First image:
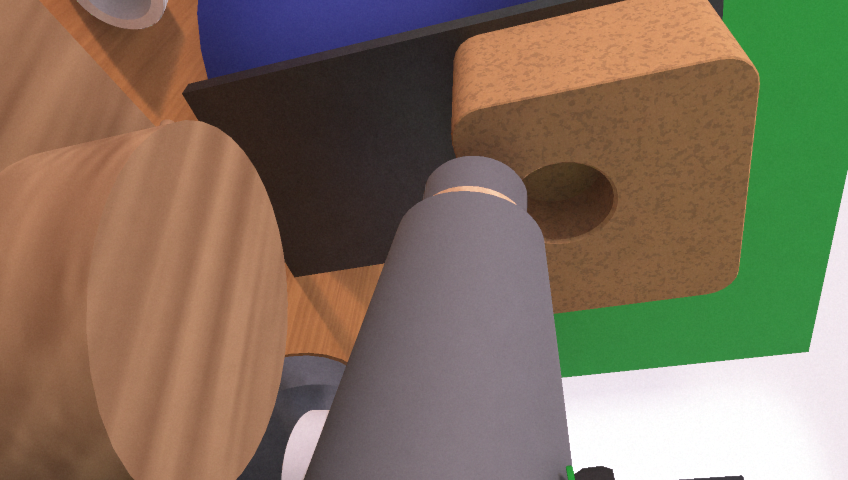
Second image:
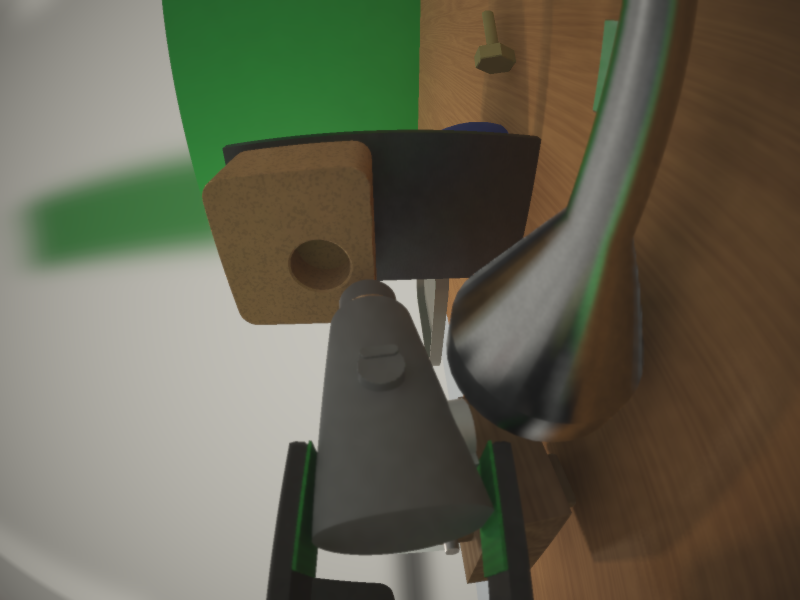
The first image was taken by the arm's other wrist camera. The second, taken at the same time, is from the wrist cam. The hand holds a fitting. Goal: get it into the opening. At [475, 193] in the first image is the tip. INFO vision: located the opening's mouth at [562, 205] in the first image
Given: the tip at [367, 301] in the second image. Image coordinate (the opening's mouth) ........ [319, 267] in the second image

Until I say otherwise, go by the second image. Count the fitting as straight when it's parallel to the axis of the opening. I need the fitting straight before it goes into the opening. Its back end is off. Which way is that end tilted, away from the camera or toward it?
Toward the camera.

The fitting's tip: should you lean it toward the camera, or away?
toward

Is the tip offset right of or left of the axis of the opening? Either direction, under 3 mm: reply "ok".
right

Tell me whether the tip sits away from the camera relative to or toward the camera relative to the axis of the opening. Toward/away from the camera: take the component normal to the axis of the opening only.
away

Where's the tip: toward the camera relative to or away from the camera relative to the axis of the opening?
away

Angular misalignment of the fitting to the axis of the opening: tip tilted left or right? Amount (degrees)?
5° left
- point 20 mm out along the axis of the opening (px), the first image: [573, 271]
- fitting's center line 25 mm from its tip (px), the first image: [464, 288]
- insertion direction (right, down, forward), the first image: [0.05, -0.68, 0.73]
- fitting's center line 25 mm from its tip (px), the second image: [374, 350]
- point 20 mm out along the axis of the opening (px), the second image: [312, 303]
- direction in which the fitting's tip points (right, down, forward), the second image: [-0.16, -0.62, 0.77]
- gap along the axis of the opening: 5.9 mm
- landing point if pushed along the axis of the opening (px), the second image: [367, 291]
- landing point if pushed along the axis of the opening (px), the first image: [475, 176]

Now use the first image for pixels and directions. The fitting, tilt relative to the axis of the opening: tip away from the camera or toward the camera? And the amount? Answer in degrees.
2° toward

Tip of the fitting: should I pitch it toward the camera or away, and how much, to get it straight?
Away, 2°
